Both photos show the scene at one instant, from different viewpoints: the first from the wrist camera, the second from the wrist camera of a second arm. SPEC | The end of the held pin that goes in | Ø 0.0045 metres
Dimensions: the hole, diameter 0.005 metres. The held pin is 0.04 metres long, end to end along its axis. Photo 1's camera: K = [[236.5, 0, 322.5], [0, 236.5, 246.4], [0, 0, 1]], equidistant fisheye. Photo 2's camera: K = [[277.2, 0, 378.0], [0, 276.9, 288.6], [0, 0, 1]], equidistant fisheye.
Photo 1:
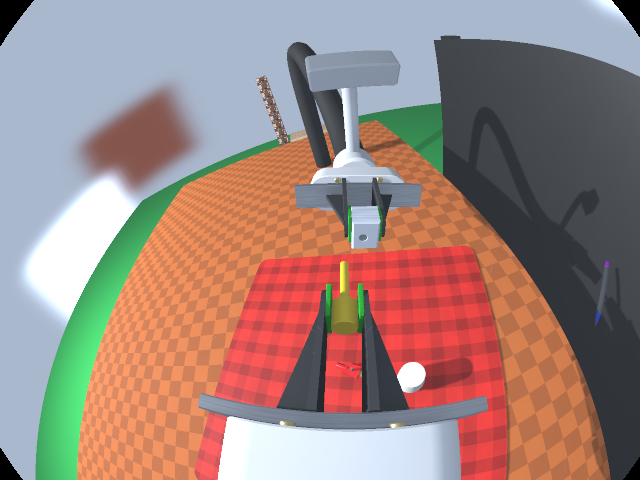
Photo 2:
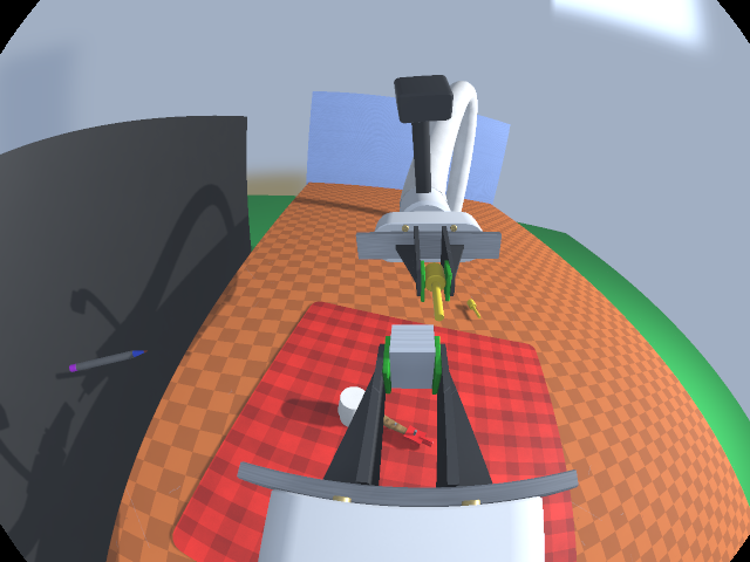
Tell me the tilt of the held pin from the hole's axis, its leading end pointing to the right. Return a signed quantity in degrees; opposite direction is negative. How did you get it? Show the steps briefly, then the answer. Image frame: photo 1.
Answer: Leading end at (344, 264)
30 mm back along its center line: (344, 310)
If it were straight, that would be at (344, 313)
The difference has a component of 0.9 px to the right
At about 2.24 px/mm, that's 0.9 / 2.24 = 0.4 mm
Its tail end leans asin(0.4 / 30) = 1° that way, so its leading end points to the left
Final answer: -1

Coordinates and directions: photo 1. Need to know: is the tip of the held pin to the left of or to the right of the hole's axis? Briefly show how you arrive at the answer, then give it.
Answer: Leading end at (344, 264), hole at (363, 238)
Gap along the axis ≈ 19.1 mm
Pushed straight in, it lands at (344, 239)
Its miss has a component of 19.2 px to the left
Scale that way ≈ 1.7 px/mm
Offset = 19.2 / 1.7 = 11.3 mm
Final answer: left

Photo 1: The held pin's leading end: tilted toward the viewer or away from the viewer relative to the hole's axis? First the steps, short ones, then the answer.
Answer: If it were straight, the held pin would be seen about 48° from end-on
It's seen about 43° from end-on
Its tail end leans 48 - 43 = 5° toward the viewer, so its leading end points away from the viewer
Final answer: away
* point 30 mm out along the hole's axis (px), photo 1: (366, 278)
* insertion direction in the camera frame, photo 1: [0.06, -0.70, 0.72]
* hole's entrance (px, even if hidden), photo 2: (415, 344)
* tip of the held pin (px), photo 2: (439, 317)
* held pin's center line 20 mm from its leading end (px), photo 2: (436, 291)
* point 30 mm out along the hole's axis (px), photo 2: (415, 302)
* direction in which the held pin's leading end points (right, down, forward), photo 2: [-0.09, 0.62, -0.78]
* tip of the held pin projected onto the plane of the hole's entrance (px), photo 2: (442, 346)

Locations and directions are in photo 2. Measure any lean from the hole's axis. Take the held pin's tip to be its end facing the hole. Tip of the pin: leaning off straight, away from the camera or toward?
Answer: Away

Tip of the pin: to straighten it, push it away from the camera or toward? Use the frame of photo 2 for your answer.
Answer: Toward

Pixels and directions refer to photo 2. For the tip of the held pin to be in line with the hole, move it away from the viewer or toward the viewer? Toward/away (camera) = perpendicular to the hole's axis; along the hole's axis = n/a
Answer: toward

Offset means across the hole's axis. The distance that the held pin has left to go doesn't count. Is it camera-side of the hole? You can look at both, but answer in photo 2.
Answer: No.
